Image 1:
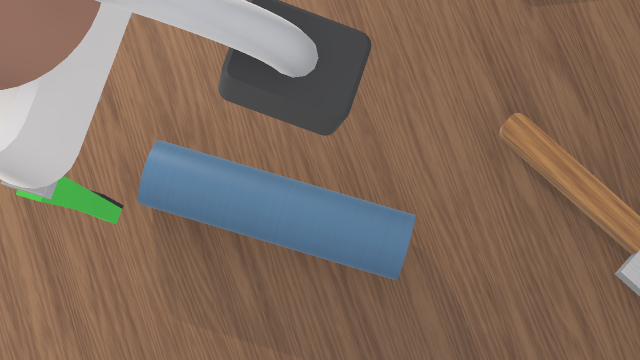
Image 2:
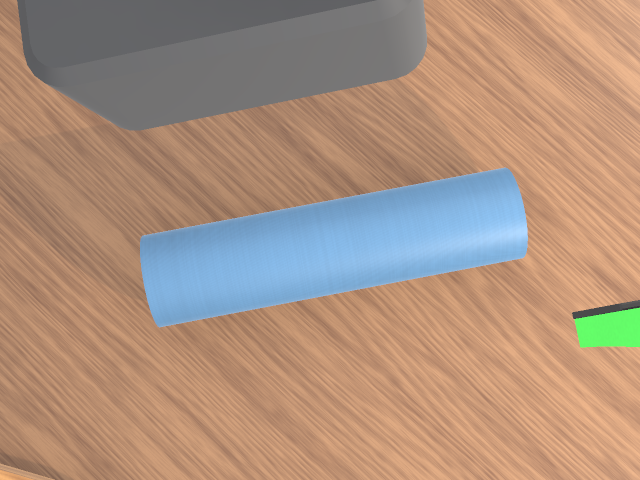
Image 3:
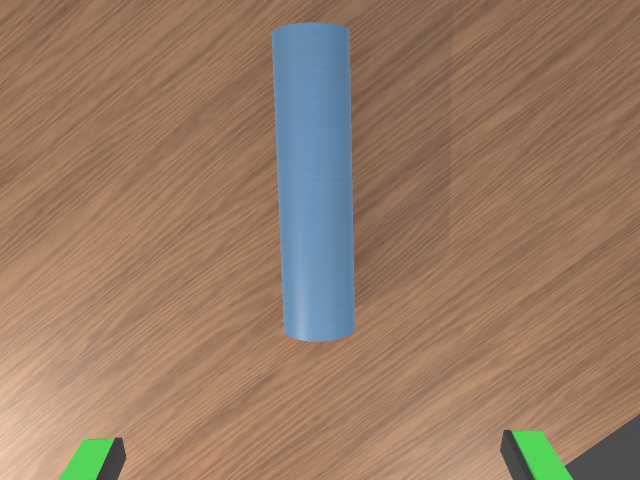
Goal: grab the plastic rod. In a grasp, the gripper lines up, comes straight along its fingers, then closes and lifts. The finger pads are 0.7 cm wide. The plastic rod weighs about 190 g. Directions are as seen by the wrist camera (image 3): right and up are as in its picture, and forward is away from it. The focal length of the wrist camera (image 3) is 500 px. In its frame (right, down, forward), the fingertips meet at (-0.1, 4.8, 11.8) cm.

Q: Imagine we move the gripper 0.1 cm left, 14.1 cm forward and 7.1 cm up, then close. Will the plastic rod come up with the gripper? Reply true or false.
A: false
